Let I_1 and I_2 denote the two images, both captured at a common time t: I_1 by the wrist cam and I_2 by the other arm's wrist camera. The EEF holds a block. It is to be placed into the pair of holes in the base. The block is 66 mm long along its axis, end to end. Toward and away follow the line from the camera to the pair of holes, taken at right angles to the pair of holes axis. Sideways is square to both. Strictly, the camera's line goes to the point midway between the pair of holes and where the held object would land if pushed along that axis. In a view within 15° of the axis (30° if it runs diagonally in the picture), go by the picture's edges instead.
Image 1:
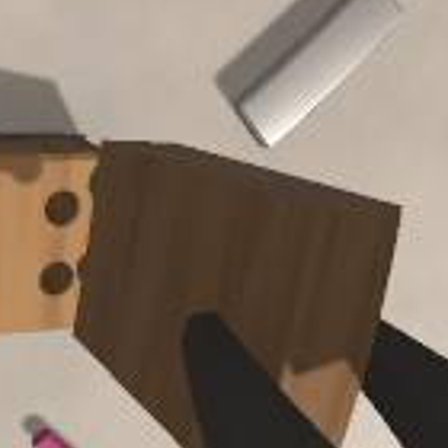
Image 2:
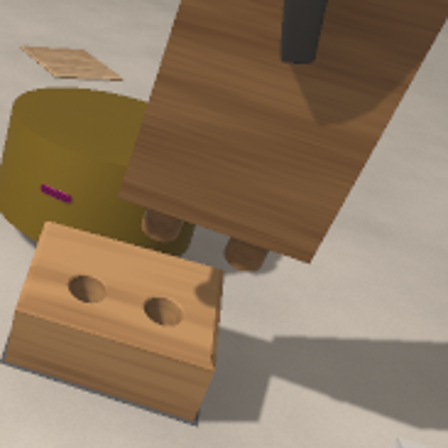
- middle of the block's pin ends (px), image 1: (98, 224)
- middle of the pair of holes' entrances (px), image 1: (59, 243)
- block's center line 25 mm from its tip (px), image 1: (162, 262)
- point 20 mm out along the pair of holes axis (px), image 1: (92, 275)
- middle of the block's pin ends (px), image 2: (200, 244)
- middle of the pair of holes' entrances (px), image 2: (125, 299)
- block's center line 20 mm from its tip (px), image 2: (231, 170)
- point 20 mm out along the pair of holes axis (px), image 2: (146, 231)
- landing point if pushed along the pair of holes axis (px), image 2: (174, 313)
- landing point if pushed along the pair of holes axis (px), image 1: (63, 197)
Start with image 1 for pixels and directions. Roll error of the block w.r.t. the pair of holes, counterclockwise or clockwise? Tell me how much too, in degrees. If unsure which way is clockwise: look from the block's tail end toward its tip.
4° clockwise
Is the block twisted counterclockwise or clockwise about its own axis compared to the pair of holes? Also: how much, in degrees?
4° clockwise
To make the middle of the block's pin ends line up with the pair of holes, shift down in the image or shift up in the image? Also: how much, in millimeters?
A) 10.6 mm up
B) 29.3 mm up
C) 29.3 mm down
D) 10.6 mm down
D
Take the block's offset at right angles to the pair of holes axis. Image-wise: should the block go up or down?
Down
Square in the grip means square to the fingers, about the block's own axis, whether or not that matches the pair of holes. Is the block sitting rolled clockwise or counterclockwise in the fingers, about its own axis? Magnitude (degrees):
4° clockwise
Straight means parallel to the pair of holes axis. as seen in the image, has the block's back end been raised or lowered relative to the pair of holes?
it's been raised.
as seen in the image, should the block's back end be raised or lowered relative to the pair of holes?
it should be lowered.
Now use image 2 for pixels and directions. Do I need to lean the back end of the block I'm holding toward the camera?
No.
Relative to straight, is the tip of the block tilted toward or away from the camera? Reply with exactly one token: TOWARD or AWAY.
AWAY
